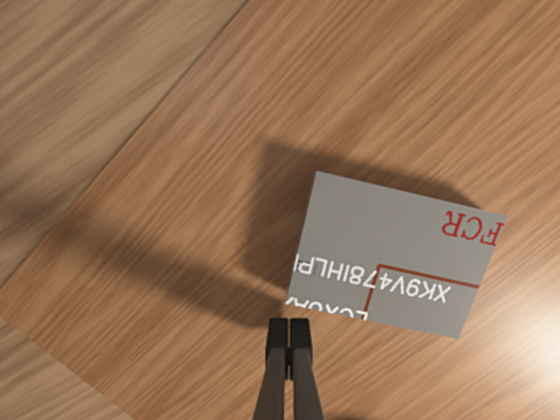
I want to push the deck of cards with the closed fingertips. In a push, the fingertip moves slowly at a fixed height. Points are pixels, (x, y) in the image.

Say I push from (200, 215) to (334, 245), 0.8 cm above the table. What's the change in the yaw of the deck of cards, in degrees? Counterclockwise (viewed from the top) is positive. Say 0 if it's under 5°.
0
